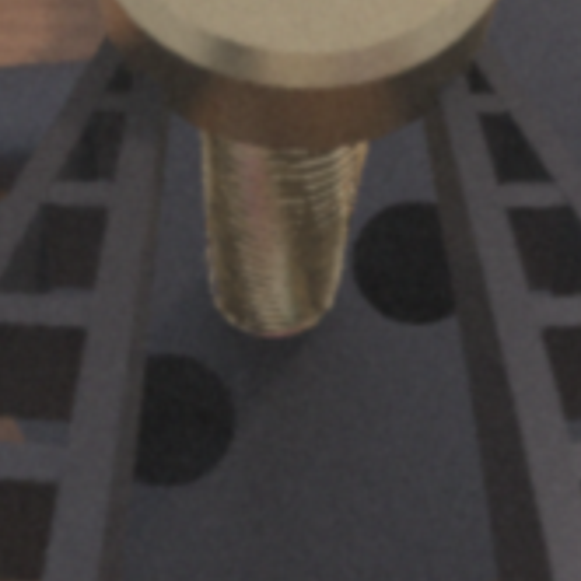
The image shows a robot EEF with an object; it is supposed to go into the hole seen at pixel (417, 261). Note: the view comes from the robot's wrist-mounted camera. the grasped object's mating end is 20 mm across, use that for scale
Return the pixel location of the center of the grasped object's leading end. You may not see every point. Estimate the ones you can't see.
(272, 279)
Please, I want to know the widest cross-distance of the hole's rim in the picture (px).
133
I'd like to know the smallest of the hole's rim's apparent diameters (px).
123
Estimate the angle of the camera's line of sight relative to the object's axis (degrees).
20.7
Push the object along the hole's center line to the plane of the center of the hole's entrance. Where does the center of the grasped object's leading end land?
(272, 283)
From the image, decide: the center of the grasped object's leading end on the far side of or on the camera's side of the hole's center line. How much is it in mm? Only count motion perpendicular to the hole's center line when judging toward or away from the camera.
9 mm to the camera's side
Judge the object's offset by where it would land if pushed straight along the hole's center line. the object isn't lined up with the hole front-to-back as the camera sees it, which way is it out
forward, toward the camera
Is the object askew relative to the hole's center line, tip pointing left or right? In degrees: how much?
0.3° left
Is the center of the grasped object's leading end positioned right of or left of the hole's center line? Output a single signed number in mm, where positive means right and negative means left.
-22
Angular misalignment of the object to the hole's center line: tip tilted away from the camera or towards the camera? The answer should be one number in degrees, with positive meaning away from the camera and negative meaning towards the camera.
-2.1
